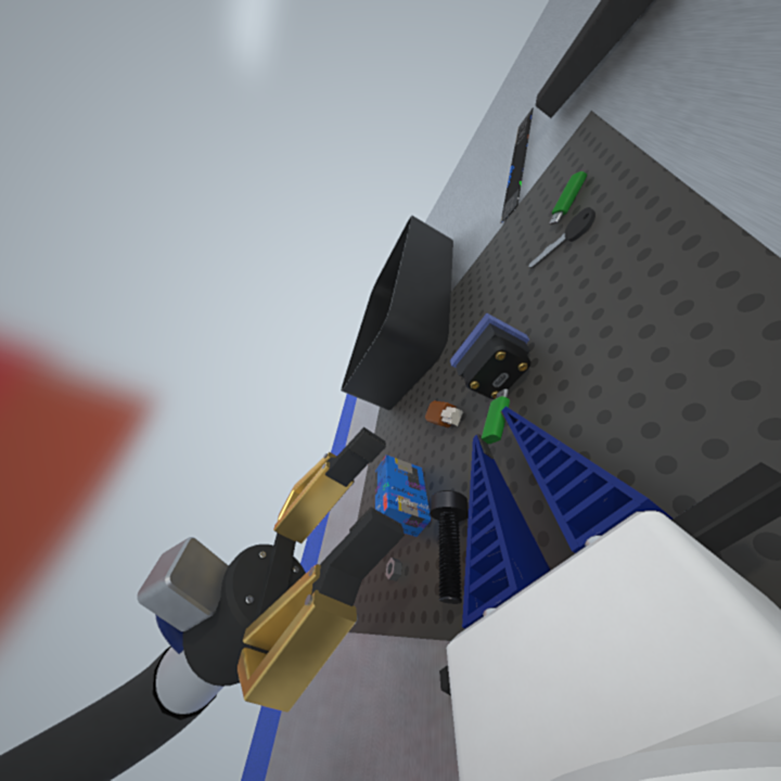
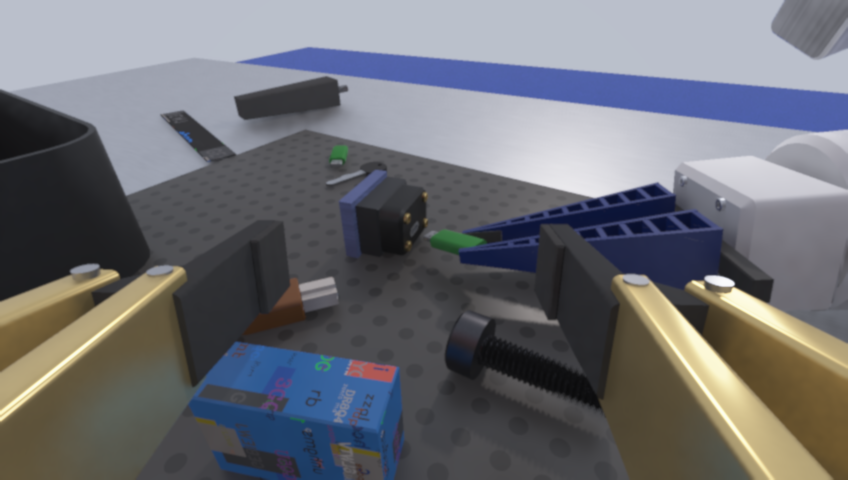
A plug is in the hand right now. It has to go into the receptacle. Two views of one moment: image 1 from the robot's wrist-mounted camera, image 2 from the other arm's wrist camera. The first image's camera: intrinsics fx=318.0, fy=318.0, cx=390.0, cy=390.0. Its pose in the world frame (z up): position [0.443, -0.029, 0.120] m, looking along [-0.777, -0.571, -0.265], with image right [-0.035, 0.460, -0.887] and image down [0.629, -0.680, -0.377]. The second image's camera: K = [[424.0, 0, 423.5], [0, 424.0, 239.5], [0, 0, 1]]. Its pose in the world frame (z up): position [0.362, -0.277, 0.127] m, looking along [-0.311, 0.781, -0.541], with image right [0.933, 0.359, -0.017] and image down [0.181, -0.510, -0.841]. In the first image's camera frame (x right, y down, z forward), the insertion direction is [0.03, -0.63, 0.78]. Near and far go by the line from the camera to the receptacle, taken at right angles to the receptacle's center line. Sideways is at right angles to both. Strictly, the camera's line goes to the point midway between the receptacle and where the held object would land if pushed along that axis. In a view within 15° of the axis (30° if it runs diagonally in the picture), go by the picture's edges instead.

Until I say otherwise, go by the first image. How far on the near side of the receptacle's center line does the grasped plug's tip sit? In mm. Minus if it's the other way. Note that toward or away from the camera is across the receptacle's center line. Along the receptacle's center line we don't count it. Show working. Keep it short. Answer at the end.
The first image: tip at (502, 392), receptacle at (500, 380)
The second image: tip at (428, 235), receptacle at (414, 228)
Let g be the gap along the axis, d the offset away from the first image's camera, and s the offset to the right in the first image
s ≈ -1.3 mm
In the first image it looks 7.1 mm out along the axis: 0.64 g + 0.77 d = 7.1
In the second image it looks 7.6 mm out along the axis: 0.94 g - 0.01 d + 0.33 s = 7.6
Solving: g = 8.6 mm, d = 2.1 mm
Final answer: -2.1

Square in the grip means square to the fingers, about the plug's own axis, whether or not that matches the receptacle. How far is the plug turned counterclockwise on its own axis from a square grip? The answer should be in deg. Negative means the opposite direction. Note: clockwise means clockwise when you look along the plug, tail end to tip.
7

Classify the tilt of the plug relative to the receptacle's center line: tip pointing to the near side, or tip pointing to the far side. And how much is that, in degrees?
Near side, 5°

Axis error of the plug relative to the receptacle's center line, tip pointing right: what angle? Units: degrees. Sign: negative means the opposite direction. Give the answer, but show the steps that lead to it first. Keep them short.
Tip at (502, 392)
30 mm back along its center line: (491, 434)
If it were straight, that would be at (516, 429)
The difference has a component of 25.7 px left
At about 1.98 px/mm, that's 25.7 / 1.98 = 13.0 mm
Its tail end leans asin(13.0 / 30) = 26° that way, so its tip points right
Final answer: 26

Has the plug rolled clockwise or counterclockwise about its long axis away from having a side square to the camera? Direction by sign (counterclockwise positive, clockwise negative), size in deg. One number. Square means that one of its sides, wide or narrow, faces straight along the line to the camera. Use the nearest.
-32
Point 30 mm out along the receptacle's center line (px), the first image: (513, 414)
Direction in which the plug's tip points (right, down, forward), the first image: [0.38, -0.76, 0.52]
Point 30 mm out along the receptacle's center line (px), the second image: (470, 239)
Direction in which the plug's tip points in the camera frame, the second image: [-0.70, -0.21, 0.69]
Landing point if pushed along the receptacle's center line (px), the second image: (412, 232)
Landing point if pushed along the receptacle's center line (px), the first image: (499, 383)
